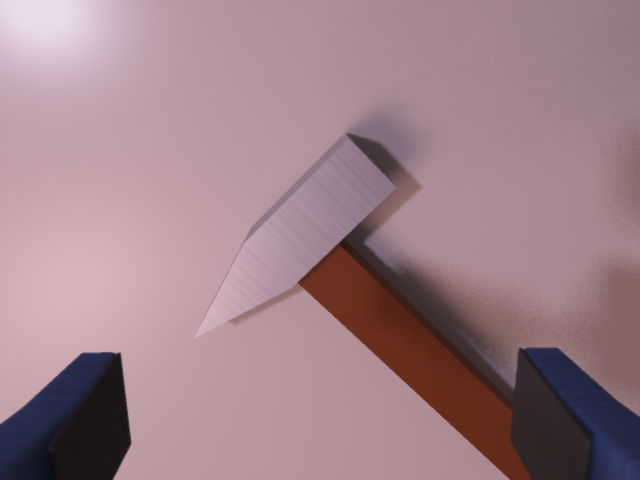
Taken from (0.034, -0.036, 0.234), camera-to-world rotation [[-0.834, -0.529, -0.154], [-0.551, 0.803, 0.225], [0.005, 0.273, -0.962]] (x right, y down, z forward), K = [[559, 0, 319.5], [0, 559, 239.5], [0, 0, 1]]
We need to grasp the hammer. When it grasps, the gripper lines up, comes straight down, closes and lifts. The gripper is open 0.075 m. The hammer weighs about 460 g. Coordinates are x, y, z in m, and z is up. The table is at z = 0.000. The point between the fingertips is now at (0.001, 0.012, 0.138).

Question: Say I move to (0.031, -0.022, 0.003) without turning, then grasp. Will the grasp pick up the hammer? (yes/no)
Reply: no

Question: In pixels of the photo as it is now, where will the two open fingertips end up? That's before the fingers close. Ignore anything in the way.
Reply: (210, 116) and (396, 114)

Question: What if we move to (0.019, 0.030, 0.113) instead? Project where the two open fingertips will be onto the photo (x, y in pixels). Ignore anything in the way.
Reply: (59, 358) and (372, 355)

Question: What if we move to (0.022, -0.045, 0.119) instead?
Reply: (198, 80) and (577, 77)

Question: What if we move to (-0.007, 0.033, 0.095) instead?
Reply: (170, 381) and (438, 379)

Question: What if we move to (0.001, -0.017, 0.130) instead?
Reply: (211, 265) and (594, 261)
